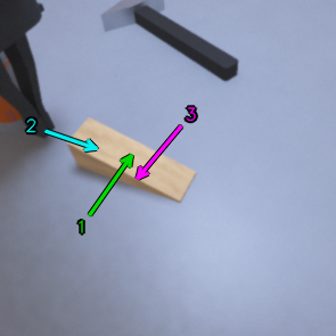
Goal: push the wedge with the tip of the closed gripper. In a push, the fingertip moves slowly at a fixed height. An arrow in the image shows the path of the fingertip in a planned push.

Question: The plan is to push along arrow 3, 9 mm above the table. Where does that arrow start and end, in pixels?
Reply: From (180, 126) to (138, 177)

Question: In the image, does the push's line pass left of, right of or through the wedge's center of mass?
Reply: Right of it

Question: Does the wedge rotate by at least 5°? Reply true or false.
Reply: true
